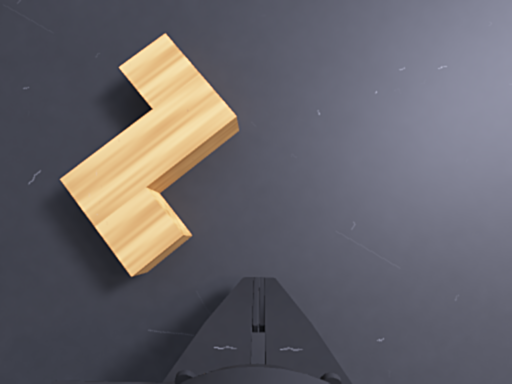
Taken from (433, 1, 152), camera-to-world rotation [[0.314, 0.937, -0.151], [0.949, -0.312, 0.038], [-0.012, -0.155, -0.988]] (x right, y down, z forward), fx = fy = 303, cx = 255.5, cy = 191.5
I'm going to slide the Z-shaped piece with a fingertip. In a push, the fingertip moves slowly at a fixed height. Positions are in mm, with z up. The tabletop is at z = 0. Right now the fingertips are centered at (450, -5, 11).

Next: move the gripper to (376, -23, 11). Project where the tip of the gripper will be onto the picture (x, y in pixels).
(175, 142)

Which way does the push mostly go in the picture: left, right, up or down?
up

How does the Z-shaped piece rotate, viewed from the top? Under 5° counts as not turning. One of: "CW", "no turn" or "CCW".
CCW

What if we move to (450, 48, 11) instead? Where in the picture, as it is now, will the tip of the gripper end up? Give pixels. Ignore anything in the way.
(369, 242)

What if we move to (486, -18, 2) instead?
(258, 362)

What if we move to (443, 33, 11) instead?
(333, 239)
